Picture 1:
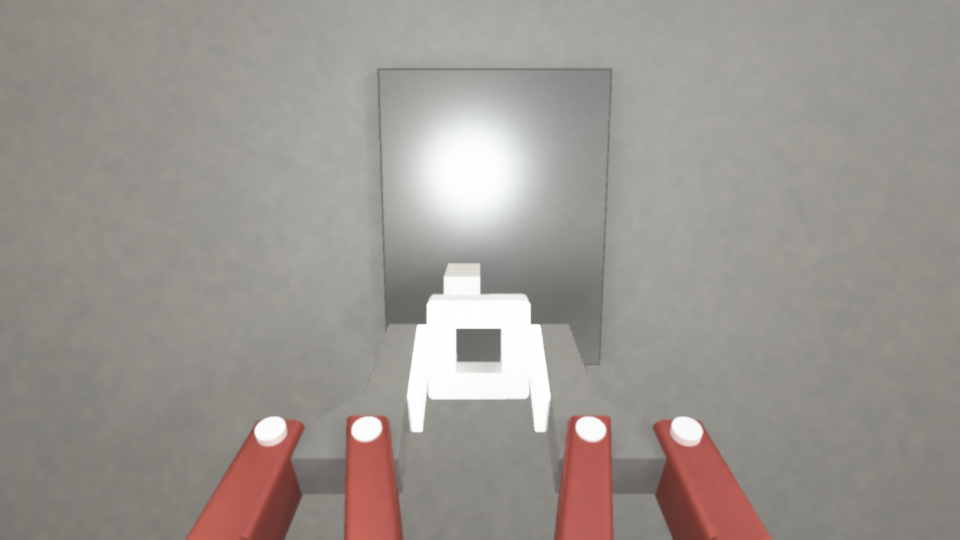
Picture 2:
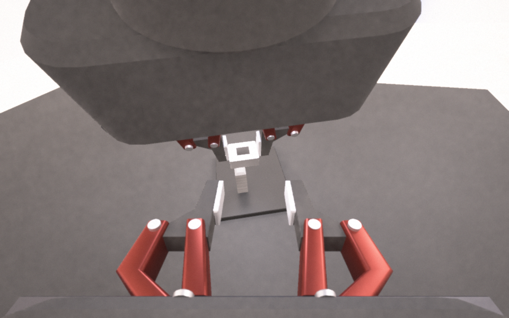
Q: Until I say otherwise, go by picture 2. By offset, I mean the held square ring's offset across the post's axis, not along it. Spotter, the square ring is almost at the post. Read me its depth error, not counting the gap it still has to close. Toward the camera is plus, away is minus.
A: +6.1 mm

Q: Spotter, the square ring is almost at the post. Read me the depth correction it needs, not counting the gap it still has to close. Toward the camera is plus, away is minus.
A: -6.1 mm

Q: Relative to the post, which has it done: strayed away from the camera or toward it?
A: toward

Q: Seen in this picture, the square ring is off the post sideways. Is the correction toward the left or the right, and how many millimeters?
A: Toward the left, 4.1 mm

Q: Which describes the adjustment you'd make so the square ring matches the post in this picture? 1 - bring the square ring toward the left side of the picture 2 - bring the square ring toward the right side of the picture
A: 1
